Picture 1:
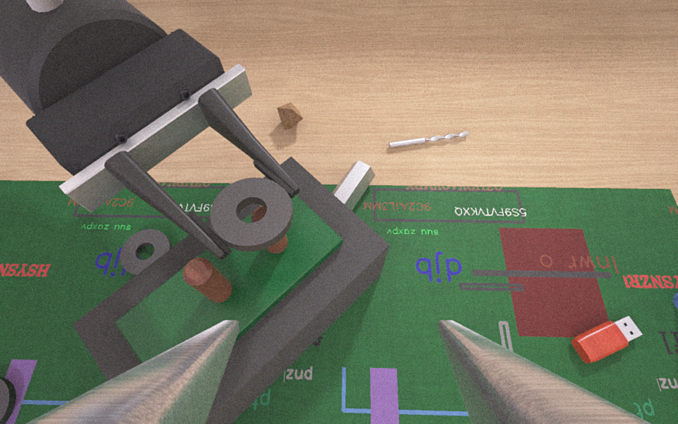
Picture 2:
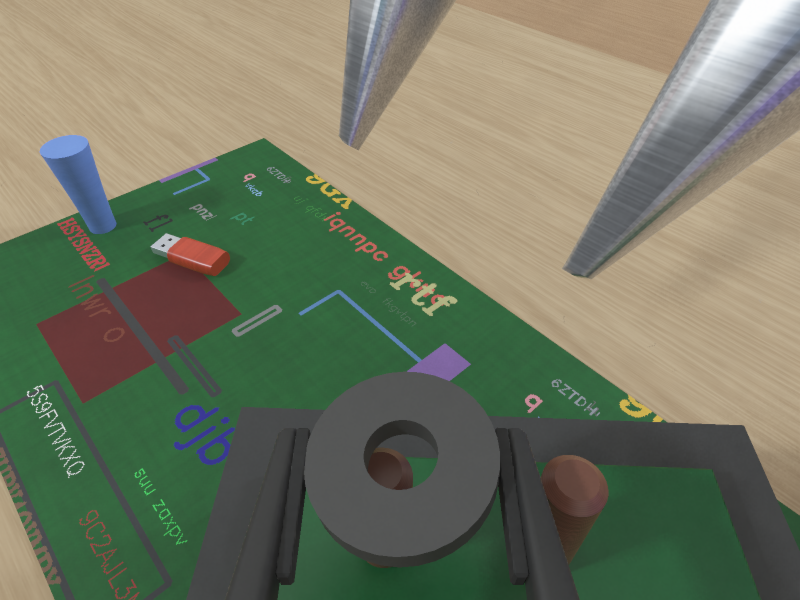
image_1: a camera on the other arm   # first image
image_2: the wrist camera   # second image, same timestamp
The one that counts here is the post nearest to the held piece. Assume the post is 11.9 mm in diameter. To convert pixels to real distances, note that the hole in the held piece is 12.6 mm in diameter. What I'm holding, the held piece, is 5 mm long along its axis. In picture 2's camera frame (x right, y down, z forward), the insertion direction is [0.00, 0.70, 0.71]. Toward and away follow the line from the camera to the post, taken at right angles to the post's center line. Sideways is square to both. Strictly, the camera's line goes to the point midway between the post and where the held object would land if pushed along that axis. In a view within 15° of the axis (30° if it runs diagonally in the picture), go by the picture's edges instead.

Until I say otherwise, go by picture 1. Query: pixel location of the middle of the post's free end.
[264, 214]
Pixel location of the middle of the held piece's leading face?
[253, 216]
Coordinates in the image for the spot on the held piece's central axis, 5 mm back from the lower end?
[251, 210]
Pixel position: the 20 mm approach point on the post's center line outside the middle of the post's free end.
[254, 191]
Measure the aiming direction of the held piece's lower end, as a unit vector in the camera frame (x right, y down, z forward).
[-0.02, 0.53, 0.85]
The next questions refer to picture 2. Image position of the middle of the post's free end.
[380, 471]
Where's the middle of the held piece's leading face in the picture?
[403, 467]
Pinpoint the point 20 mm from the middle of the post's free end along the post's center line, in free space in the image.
[376, 410]
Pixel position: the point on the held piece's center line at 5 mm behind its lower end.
[400, 454]
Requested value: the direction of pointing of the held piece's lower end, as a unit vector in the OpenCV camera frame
[0.09, 0.67, 0.74]
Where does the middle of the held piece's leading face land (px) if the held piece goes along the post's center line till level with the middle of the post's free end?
[403, 476]
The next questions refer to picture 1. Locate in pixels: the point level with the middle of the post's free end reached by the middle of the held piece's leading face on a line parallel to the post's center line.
[255, 219]
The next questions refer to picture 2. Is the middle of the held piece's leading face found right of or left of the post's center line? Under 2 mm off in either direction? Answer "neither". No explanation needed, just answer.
Right
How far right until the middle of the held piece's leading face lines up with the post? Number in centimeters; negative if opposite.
-0.4
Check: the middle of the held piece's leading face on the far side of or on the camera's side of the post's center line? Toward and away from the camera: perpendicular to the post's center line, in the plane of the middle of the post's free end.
Camera's side
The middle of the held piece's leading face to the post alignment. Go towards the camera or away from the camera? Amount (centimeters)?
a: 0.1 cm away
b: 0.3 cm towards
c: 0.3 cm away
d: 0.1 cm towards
a
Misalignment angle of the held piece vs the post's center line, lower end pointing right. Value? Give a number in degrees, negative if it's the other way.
5.5
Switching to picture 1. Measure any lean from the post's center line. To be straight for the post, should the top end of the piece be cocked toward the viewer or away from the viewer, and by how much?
Toward the viewer, 3.9°
